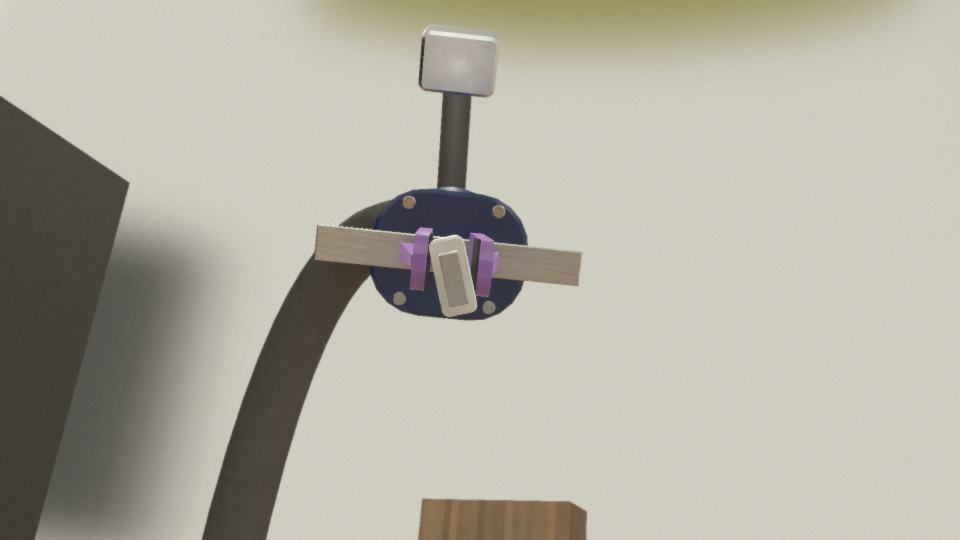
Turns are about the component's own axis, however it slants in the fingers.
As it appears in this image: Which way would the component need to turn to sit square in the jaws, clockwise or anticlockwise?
Clockwise
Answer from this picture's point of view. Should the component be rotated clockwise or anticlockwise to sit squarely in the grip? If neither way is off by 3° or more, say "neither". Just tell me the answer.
Clockwise
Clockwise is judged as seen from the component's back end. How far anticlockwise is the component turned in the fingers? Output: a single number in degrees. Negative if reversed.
-18
